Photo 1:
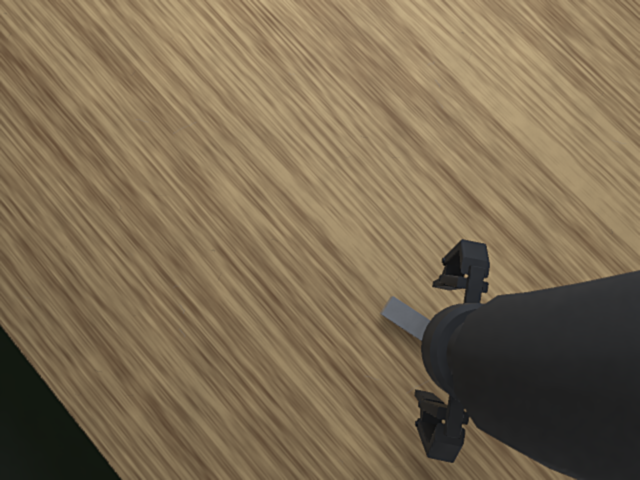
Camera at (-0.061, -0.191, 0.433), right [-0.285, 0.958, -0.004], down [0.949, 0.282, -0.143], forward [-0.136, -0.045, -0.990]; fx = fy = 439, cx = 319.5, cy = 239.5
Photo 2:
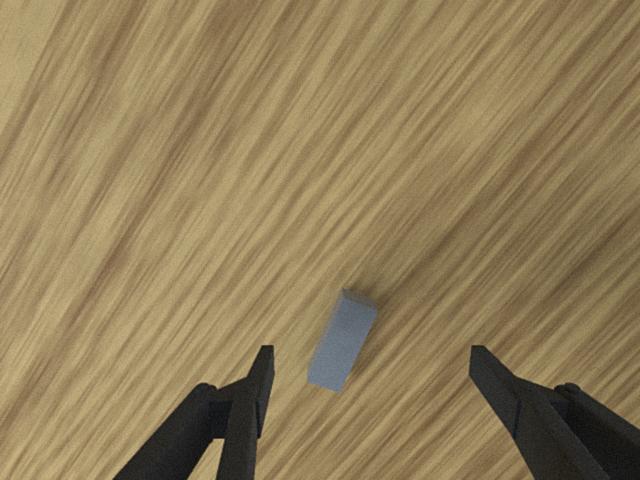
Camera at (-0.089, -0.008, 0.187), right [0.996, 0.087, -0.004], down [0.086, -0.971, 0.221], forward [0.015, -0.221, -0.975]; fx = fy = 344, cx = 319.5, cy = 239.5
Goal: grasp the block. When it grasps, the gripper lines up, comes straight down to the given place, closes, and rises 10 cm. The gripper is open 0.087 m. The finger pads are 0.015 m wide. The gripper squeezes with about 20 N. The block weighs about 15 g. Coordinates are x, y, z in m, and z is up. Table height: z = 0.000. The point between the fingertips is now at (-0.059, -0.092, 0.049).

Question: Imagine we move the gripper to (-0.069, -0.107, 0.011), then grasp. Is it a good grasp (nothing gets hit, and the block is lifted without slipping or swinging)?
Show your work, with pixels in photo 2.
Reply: Open fingertips: (264, 343) and (420, 343)
Their height above the table: 0.011 m
Way in: clear.
The fingers overlap it by 0.004 m from their tips.
Width at the pads: 0.026 m
Once gripped, the pads press on it head-on.
Weight: about 15 g
Center of mass: (340, 340), 0.000 m horizontally from the middle of where it's gripped
The pads can hold that.
Answer: Yes
